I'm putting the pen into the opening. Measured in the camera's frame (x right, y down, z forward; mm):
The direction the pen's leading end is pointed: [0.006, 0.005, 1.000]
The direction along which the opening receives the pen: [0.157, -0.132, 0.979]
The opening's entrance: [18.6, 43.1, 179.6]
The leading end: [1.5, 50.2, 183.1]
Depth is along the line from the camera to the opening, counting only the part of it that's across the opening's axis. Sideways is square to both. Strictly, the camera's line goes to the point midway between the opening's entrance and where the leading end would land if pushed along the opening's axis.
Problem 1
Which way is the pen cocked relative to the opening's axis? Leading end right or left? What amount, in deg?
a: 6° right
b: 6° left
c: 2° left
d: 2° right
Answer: b
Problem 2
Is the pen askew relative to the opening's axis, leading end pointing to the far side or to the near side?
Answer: Far side
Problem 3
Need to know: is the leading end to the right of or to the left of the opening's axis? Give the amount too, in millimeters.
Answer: Left, 15.0 mm
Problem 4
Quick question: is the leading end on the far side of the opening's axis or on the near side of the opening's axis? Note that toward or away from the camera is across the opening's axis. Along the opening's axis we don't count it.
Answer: Far side
